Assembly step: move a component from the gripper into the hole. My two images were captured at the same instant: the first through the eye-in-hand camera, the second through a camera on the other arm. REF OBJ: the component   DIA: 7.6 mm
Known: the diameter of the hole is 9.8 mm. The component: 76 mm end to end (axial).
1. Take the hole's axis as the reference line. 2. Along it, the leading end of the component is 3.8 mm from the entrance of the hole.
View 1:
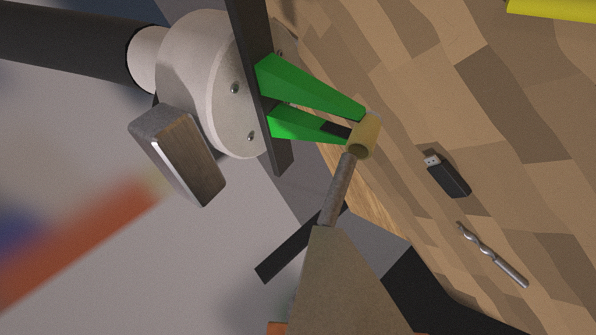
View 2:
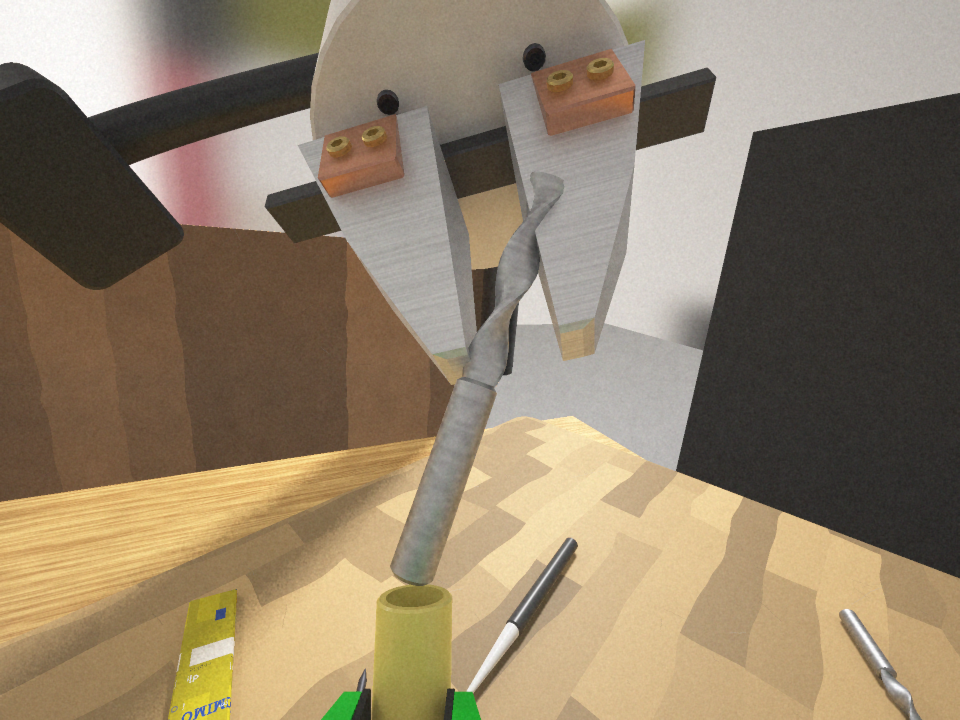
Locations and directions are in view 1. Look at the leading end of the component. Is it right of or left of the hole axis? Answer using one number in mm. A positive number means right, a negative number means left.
-2.7

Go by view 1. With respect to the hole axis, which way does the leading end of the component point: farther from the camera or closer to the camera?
Closer

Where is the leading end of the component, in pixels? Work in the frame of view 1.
(350, 155)

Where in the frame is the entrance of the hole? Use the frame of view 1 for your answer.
(358, 151)

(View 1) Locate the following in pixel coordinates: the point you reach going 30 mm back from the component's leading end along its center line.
(328, 217)

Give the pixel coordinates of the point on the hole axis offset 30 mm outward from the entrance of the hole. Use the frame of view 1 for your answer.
(337, 203)

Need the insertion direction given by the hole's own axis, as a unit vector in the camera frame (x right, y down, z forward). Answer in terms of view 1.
[0.40, -0.72, 0.56]

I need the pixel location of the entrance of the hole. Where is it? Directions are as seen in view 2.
(415, 595)

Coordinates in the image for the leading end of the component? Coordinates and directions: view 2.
(410, 576)

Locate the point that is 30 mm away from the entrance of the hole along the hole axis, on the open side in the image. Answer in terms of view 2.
(420, 419)

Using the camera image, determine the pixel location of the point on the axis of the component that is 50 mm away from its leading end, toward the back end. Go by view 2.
(506, 302)

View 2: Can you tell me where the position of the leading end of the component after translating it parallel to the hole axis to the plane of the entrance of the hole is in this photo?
(409, 601)

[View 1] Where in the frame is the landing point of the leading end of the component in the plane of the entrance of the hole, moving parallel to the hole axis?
(352, 149)

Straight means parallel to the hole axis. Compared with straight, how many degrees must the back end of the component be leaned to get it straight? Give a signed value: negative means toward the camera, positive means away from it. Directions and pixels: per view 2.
+5°

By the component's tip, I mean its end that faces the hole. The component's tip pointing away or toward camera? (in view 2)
away
